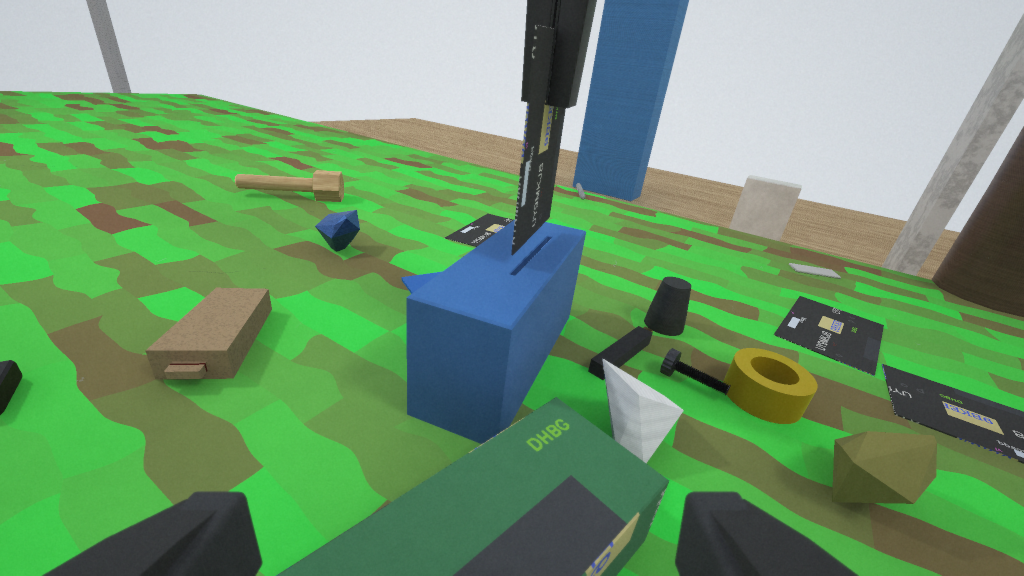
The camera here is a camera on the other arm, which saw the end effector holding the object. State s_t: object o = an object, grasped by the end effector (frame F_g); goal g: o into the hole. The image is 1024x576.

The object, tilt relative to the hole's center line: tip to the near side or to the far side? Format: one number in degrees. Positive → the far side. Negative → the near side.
3
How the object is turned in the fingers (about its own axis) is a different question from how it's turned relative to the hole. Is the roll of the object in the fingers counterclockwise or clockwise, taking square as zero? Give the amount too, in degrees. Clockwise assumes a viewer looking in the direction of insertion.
0°
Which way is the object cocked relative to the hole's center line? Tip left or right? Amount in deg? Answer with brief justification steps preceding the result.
Tip at (532, 234)
50 mm back along its center line: (546, 127)
If it were straight, that would be at (547, 126)
The difference has a component of 0.9 px left
At about 2.32 px/mm, that's 0.9 / 2.32 = 0.4 mm
Its top leans asin(0.4 / 50) = 0° that way
Answer: 0°
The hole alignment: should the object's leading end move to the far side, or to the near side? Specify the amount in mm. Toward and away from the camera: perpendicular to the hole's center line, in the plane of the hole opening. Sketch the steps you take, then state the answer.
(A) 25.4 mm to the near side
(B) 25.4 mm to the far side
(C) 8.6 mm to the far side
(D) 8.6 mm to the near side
Tip at (532, 234), hole at (533, 253)
Gap along the axis ≈ 6.1 mm
Pushed straight in, it lands at (530, 246)
Its miss has a component of 6.6 px to the far side
Scale that way ≈ 0.77 px/mm
Offset = 6.6 / 0.77 = 8.6 mm
Answer: D
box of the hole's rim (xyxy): [509, 235, 552, 275]
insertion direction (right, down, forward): [-0.11, 0.88, 0.46]
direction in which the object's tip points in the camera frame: [-0.09, 0.86, 0.51]
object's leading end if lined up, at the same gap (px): (534, 241)
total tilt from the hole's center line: 3°
